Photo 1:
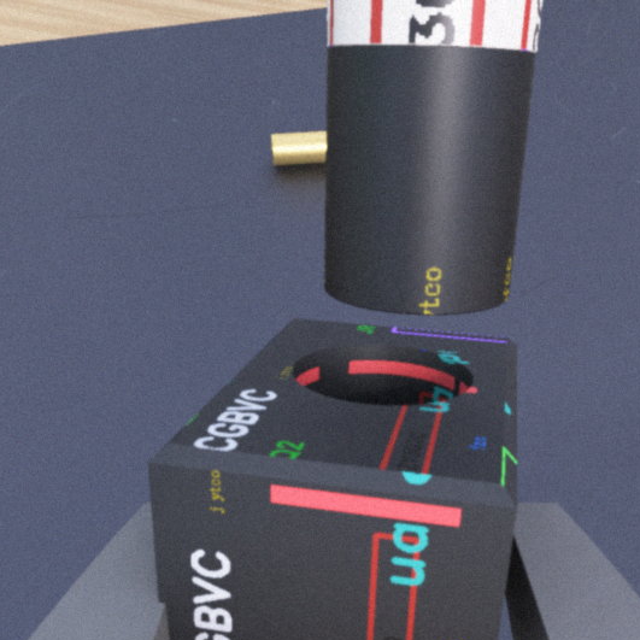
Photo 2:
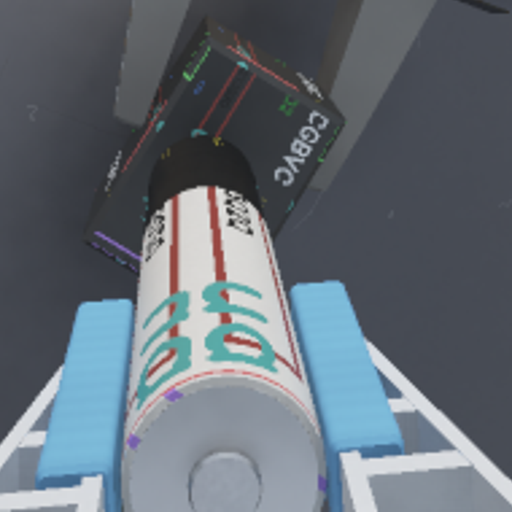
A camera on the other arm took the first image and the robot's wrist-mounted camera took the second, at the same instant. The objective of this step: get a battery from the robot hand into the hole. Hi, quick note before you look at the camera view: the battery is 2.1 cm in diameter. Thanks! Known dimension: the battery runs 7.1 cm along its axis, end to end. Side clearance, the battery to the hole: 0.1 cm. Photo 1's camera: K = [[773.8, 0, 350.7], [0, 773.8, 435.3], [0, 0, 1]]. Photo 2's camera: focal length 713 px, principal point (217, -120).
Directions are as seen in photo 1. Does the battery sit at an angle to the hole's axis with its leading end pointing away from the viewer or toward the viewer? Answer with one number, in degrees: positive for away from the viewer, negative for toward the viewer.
0.3
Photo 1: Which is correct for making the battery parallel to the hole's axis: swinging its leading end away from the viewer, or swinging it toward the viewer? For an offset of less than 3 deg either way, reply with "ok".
ok
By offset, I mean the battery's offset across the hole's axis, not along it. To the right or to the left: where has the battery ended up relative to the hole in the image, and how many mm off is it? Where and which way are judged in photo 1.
To the right, 3.4 mm
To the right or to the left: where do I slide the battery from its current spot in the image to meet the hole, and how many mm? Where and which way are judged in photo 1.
To the left, 3.4 mm
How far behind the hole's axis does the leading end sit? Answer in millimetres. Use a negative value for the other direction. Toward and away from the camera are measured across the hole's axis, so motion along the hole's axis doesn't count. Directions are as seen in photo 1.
-5.6
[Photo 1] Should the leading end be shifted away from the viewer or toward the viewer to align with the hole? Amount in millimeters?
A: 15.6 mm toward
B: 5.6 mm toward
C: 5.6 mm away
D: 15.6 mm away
C
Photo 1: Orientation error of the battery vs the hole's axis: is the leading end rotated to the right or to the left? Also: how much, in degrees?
0.6 deg right
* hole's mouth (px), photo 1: (382, 372)
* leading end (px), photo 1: (415, 292)
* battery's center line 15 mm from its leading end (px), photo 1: (424, 153)
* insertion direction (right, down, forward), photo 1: [-0.04, 0.91, 0.41]
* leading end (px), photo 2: (201, 187)
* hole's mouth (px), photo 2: (203, 195)
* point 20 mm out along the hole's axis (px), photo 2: (206, 241)
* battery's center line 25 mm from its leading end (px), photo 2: (206, 251)
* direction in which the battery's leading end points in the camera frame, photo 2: [-0.05, 0.01, 1.00]
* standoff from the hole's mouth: 11.8 mm
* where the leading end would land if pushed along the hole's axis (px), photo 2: (200, 164)
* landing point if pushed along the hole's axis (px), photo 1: (408, 388)
